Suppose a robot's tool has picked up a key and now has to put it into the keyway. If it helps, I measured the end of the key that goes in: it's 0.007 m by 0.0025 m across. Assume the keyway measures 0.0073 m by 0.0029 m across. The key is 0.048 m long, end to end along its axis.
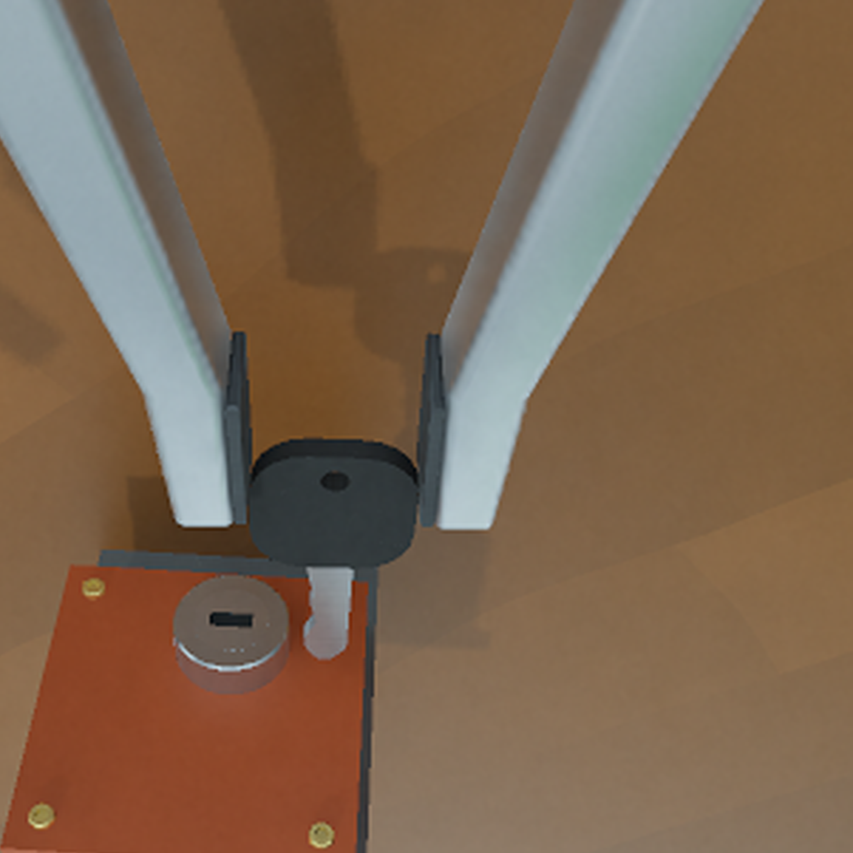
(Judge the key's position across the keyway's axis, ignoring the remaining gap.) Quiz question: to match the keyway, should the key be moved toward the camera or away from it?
Away from it

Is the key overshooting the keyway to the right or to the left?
right

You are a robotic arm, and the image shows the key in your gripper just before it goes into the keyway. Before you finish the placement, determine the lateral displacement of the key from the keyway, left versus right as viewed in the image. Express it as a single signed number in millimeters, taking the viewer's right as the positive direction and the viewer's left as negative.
+15.4 mm
